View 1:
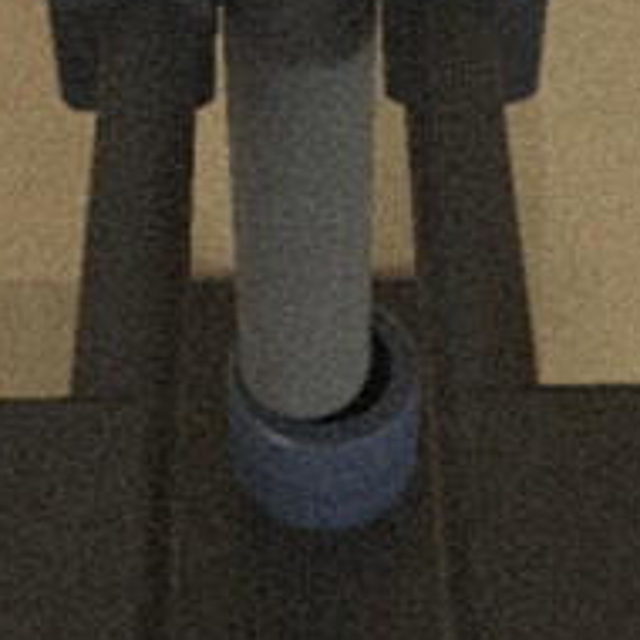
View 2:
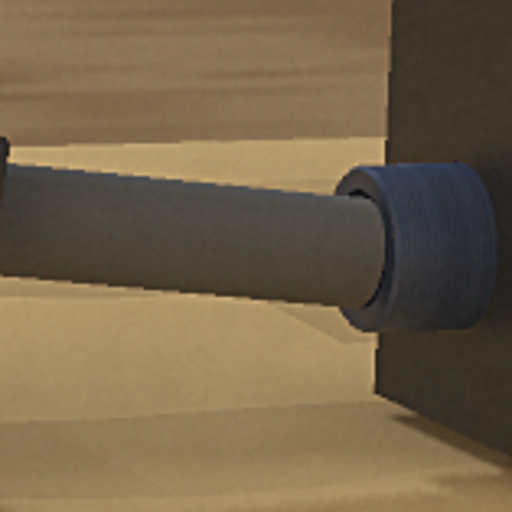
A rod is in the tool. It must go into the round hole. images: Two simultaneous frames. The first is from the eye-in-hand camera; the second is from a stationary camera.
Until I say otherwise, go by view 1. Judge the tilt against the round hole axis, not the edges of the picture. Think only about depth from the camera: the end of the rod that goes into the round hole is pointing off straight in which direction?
Away from the camera
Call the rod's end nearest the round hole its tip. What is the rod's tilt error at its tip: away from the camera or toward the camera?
The tip is off by 7° away from the camera.
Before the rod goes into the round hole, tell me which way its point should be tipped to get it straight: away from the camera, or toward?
Toward
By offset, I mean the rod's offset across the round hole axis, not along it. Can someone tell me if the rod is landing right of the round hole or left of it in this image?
It's landing left of it.
